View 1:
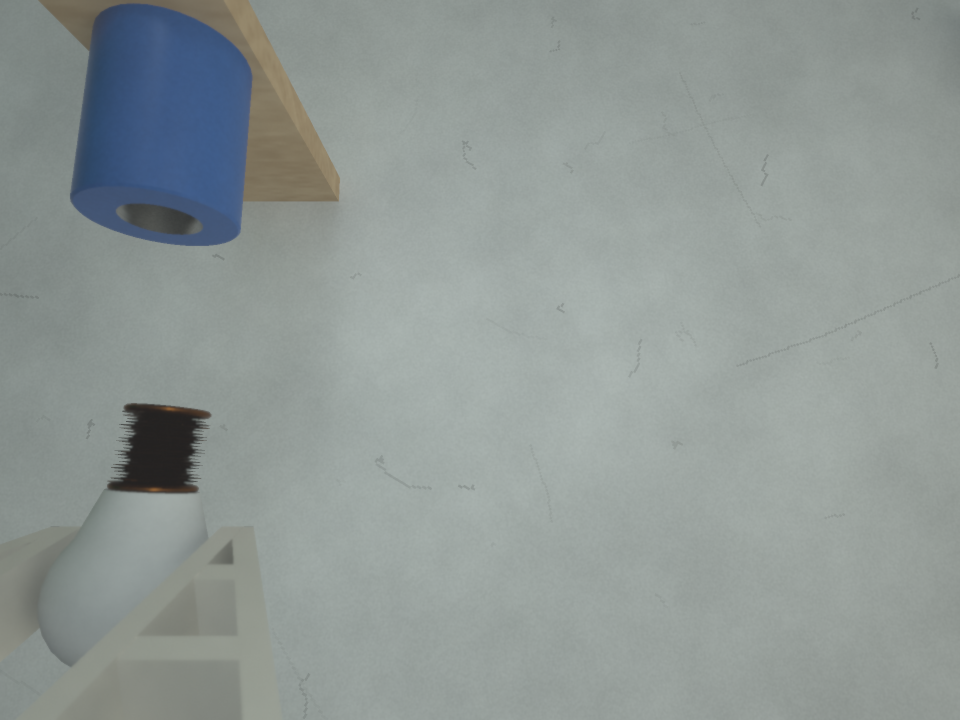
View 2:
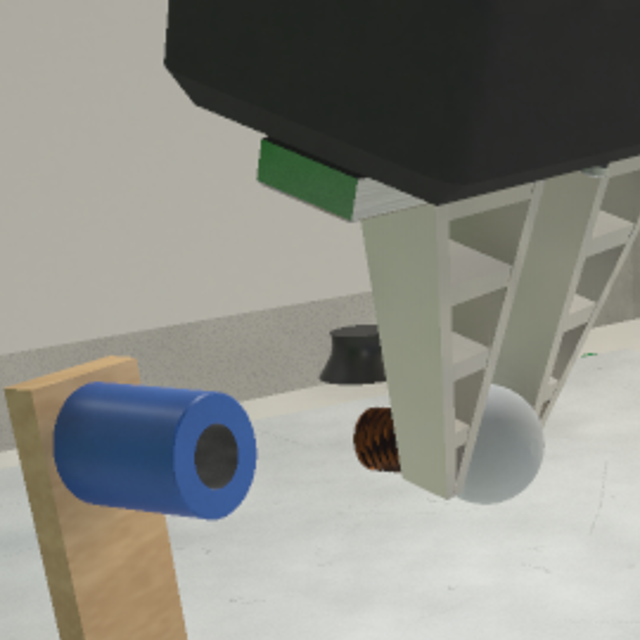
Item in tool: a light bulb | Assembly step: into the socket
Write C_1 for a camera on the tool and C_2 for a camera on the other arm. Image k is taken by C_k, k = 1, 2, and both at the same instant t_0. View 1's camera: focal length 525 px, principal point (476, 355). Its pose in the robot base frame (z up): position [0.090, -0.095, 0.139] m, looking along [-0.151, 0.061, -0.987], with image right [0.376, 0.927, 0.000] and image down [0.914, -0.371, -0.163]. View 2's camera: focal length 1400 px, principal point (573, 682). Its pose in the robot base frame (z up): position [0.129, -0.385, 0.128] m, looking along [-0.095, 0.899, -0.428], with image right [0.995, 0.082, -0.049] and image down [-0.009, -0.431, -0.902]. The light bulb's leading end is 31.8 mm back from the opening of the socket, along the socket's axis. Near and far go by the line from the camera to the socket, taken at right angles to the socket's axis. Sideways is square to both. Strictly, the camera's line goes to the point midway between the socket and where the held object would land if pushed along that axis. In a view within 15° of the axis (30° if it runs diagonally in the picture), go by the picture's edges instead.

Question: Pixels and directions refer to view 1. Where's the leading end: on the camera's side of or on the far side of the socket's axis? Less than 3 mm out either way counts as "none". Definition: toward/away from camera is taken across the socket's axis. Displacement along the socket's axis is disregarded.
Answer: camera's side

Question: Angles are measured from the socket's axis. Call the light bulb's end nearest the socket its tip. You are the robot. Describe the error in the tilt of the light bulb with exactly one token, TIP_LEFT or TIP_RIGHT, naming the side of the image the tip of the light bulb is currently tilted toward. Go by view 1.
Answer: TIP_RIGHT

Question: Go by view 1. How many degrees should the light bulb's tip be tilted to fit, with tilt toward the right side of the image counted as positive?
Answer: -5°

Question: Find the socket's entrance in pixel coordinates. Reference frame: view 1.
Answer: (161, 220)

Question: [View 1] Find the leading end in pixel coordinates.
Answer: (169, 408)

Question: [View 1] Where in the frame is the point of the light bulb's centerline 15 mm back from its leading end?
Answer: (149, 512)

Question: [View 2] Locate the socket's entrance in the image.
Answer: (216, 456)

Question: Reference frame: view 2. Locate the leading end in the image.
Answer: (372, 438)

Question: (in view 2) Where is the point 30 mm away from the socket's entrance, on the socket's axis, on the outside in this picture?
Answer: (345, 470)

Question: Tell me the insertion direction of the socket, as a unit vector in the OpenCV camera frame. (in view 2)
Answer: [-0.89, -0.15, 0.43]

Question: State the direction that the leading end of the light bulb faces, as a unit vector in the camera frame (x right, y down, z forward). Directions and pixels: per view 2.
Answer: [-0.86, -0.13, 0.50]

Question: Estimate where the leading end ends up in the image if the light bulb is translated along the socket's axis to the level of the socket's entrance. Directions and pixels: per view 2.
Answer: (236, 425)

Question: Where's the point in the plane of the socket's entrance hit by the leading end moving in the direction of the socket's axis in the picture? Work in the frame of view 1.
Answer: (188, 209)
